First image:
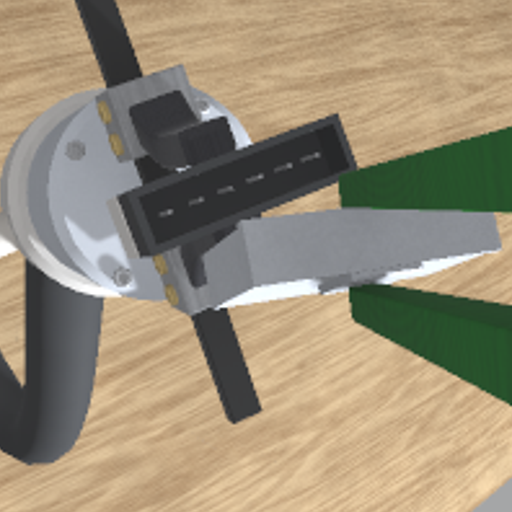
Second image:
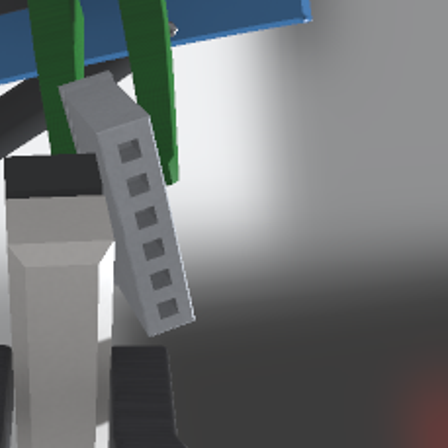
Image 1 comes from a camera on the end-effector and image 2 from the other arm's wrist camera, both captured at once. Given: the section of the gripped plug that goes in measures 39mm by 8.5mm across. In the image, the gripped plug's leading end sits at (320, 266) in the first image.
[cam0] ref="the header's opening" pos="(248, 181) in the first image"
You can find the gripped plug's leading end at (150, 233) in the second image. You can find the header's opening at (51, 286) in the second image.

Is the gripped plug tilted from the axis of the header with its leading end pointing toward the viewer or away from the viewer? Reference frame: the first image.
Toward

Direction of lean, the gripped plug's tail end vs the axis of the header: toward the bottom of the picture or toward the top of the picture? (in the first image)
Up

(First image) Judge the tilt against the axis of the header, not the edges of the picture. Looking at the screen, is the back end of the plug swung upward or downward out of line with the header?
upward

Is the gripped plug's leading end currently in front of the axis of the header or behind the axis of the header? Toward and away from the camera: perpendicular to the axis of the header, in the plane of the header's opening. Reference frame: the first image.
Behind

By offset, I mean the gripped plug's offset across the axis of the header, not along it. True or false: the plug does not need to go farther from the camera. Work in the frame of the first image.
True

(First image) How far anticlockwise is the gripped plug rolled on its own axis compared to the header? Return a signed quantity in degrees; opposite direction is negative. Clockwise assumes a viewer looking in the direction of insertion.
-13.8

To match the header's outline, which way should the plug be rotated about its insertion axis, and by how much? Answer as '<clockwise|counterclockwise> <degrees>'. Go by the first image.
counterclockwise 13.8
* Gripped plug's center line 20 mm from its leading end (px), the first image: (376, 238)
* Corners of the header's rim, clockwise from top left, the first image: (138, 196), (333, 123), (350, 168), (156, 245)
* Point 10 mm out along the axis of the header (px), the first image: (268, 175)
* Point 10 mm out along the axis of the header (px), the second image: (47, 249)
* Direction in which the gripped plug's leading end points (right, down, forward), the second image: [0.25, 0.58, -0.77]
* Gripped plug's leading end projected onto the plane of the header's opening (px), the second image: (164, 287)
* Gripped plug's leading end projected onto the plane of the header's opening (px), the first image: (286, 266)

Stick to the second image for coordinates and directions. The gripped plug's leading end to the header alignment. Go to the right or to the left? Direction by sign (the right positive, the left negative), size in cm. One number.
-1.60

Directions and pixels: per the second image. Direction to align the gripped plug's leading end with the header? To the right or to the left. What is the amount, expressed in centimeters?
Left, 1.60 cm
